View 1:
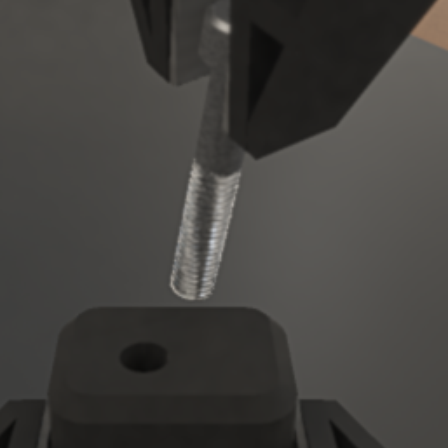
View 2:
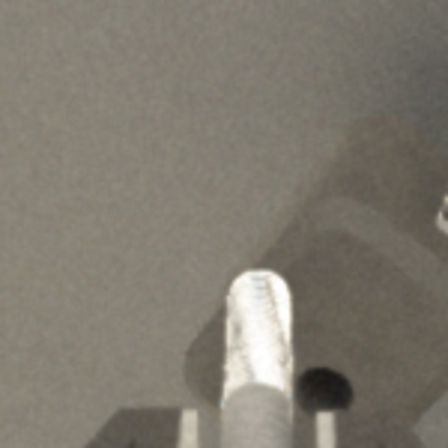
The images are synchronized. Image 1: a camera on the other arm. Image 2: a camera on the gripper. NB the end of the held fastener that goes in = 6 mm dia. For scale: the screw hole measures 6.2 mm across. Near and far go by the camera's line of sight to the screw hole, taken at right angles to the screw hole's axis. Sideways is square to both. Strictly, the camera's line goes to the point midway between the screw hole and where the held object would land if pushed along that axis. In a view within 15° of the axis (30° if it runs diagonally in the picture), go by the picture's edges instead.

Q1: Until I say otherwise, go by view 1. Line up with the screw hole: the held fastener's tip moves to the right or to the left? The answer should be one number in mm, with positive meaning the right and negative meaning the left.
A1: -6.2
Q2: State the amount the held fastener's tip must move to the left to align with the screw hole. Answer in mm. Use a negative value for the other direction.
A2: 6.2
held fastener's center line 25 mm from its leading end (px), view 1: (224, 133)
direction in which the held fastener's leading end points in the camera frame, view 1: [-0.14, 0.78, 0.61]
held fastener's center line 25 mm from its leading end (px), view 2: (257, 437)
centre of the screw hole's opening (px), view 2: (323, 394)
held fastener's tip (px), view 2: (259, 296)
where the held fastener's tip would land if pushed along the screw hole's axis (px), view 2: (266, 283)
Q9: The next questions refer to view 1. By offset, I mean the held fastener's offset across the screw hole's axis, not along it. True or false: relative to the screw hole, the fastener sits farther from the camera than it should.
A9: True
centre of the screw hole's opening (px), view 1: (144, 357)
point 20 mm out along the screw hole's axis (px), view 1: (141, 215)
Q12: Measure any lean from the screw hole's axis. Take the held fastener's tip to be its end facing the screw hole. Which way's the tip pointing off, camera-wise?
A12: Away from the camera.
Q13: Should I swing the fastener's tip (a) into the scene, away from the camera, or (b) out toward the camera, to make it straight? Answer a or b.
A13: b
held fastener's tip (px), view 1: (191, 286)
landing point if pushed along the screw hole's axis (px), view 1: (191, 304)
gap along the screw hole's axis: 2.9 mm
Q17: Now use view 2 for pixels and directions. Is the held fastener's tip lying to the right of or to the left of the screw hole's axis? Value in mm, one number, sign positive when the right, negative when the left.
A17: -9.9
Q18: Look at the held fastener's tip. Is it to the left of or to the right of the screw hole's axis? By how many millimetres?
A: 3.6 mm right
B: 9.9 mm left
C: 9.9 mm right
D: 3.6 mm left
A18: B
